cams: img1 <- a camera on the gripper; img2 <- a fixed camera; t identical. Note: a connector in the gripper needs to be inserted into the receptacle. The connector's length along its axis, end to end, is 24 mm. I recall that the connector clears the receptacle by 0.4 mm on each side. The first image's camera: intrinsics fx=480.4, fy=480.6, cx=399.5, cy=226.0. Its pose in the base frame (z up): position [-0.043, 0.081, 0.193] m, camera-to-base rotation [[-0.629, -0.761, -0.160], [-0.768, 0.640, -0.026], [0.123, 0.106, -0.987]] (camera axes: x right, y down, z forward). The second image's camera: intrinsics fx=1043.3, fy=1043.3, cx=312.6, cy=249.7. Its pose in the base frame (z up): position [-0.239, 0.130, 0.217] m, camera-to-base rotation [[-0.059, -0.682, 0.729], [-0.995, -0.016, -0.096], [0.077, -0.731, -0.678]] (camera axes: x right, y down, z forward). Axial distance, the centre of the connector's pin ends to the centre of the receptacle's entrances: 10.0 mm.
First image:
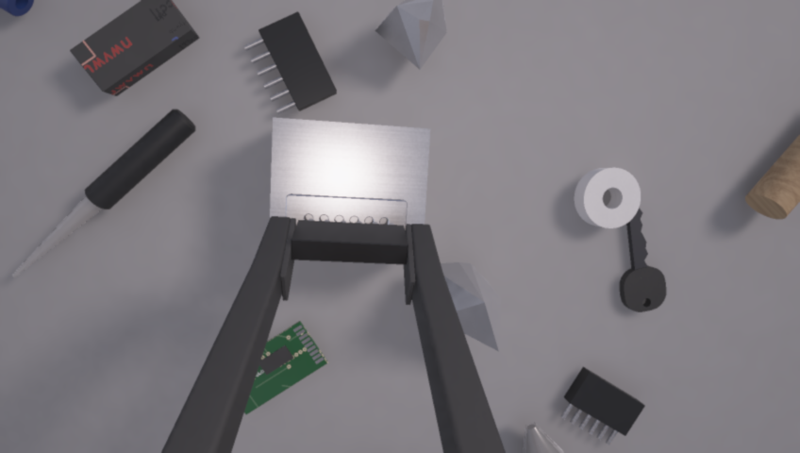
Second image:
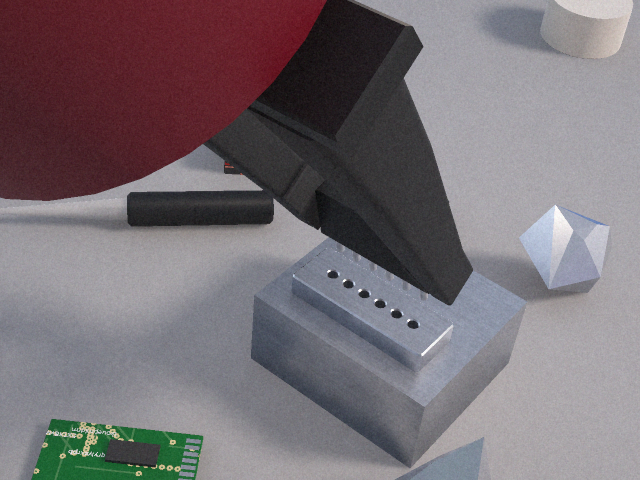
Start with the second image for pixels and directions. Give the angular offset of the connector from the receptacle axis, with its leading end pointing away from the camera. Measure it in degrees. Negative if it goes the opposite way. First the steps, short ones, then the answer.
Leading end at (381, 272)
10 mm back along its center line: (379, 247)
If it were straight, that would be at (386, 242)
The difference has a component of 5.4 px towards the camera
At about 2.8 px/mm, that's 5.4 / 2.8 = 1.9 mm
Its rear end leans asin(1.9 / 10) = 11° that way, so its leading end points away from the camera
Final answer: 11

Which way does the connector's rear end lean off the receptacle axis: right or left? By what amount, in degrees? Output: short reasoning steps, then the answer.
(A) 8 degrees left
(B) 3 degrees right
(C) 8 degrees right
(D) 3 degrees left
Leading end at (381, 272)
10 mm back along its center line: (379, 247)
If it were straight, that would be at (386, 242)
The difference has a component of 6.0 px left
At about 4.2 px/mm, that's 6.0 / 4.2 = 1.4 mm
Its rear end leans asin(1.4 / 10) = 8° that way, so its leading end points right
Final answer: A
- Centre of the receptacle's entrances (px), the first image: (346, 220)
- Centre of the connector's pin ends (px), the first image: (351, 223)
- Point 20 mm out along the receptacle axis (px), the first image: (347, 226)
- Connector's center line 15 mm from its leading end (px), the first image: (350, 240)
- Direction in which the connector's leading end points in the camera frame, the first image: [-0.08, -0.34, 0.94]
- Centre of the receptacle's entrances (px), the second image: (372, 298)
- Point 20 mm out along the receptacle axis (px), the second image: (381, 239)
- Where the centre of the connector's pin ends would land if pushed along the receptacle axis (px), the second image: (376, 301)
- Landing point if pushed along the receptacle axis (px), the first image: (350, 220)
